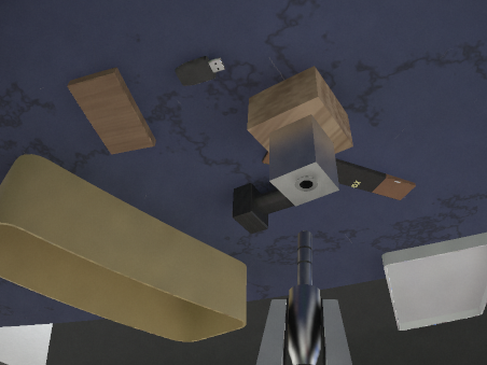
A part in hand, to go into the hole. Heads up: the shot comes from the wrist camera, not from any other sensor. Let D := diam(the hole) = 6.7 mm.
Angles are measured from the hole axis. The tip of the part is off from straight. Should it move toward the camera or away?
toward

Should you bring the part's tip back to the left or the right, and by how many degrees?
The left, 3°

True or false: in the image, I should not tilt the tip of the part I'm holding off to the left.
False

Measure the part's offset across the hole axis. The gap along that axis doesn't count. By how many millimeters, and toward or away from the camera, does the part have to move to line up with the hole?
1.4 mm toward the camera.

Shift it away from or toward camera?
Toward

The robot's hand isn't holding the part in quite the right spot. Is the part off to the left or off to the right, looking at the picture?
It's off to the left.

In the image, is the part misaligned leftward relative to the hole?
Yes
